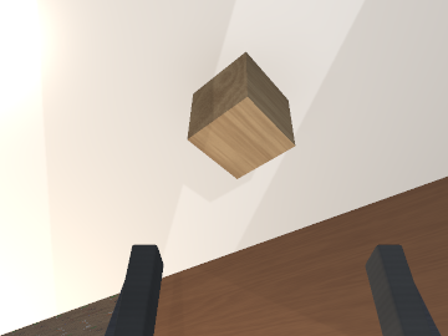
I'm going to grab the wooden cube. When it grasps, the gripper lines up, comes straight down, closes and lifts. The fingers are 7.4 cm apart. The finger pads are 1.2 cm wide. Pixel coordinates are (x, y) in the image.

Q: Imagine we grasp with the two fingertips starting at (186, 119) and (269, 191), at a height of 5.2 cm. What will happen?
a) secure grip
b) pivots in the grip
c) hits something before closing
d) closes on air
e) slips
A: d
